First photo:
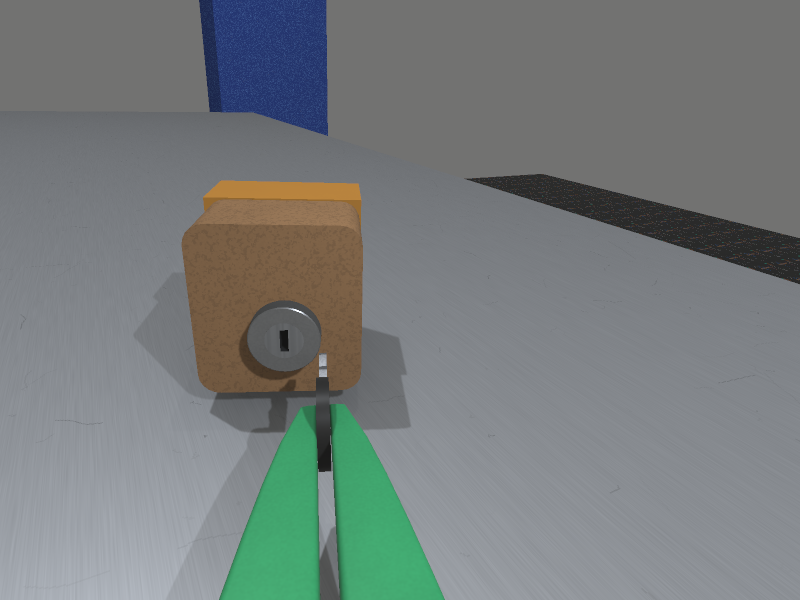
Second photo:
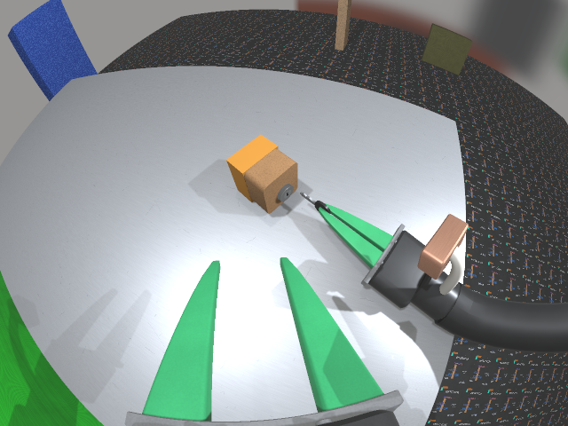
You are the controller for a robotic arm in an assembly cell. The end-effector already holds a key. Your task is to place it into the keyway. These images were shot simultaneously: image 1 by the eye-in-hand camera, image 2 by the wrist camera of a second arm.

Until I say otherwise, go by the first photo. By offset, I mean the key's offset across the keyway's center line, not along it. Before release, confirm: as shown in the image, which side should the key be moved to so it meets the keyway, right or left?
Left
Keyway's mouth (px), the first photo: (284, 340)
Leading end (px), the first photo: (322, 355)
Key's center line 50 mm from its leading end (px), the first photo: (324, 452)
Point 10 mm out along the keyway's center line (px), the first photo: (281, 354)
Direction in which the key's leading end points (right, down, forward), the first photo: [-0.14, -0.40, 0.91]
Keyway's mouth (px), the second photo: (287, 194)
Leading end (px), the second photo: (300, 192)
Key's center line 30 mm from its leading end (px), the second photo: (317, 205)
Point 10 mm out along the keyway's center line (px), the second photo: (292, 198)
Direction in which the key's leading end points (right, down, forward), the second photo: [-0.74, -0.58, 0.34]
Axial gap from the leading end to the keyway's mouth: 11.7 mm
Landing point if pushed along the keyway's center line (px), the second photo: (294, 187)
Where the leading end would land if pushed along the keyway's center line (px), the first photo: (323, 340)

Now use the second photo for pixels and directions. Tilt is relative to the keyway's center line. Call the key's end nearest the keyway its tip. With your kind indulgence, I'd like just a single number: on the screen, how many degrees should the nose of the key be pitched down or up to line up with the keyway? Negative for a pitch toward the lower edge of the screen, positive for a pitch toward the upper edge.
+2°
